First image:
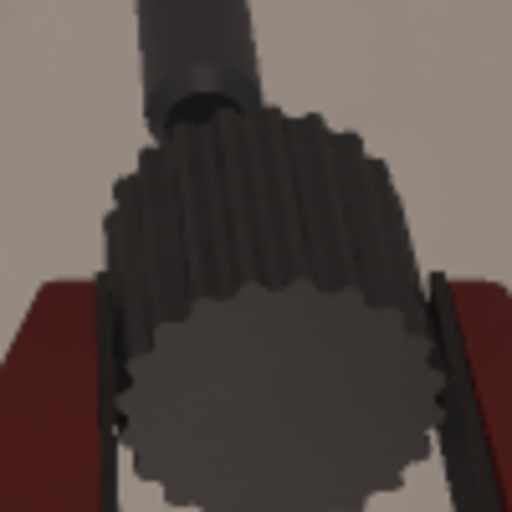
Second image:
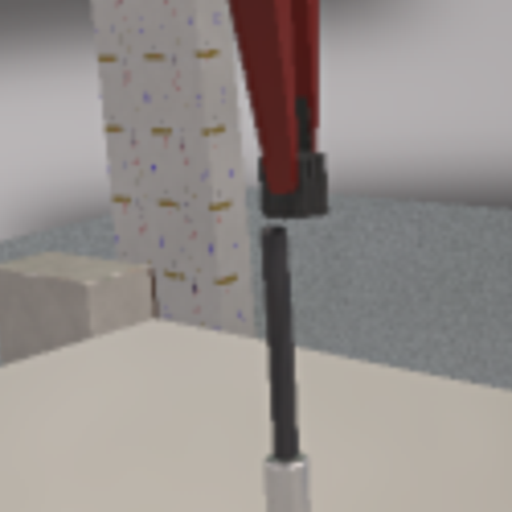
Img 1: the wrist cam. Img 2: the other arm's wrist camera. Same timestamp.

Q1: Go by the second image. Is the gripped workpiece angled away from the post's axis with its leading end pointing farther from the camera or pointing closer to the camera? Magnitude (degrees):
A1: Closer, 0.7°
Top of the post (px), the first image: (206, 125)
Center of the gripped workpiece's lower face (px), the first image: (252, 226)
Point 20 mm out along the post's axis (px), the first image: (235, 383)
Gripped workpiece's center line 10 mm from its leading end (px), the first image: (272, 354)
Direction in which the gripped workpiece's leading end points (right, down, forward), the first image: [-0.02, -0.45, 0.89]
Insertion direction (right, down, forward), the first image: [-0.01, -0.45, 0.89]
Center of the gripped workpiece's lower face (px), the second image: (295, 213)
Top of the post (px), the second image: (273, 225)
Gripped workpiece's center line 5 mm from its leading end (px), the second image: (293, 193)
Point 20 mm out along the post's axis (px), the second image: (266, 143)
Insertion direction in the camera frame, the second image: [0.11, 0.97, 0.23]
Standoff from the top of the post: 2 mm
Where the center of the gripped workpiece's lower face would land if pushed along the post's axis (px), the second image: (295, 223)
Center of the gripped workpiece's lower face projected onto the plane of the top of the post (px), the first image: (248, 199)
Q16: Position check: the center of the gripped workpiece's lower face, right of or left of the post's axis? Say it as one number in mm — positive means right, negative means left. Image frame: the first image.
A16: 2
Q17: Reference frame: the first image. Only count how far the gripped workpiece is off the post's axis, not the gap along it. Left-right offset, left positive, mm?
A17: -2 mm
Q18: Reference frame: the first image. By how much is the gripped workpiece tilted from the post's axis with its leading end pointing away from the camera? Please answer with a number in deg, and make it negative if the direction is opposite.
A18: -0.2
